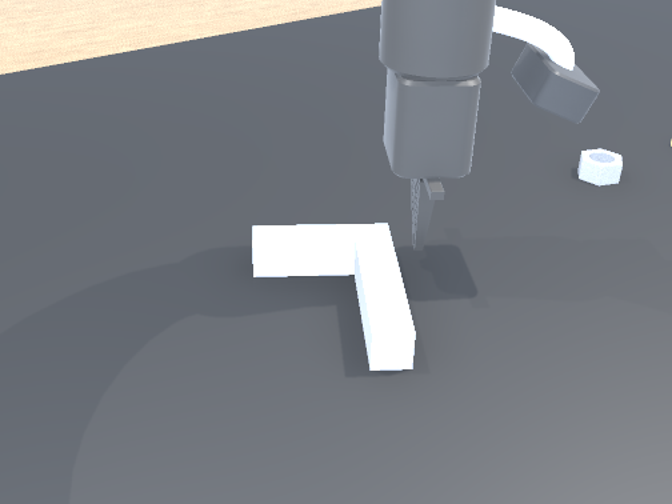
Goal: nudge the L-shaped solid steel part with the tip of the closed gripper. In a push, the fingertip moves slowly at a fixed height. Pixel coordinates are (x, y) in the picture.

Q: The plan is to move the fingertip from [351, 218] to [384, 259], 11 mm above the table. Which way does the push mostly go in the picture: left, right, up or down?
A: down

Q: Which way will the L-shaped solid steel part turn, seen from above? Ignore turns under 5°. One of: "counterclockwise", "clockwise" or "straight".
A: clockwise
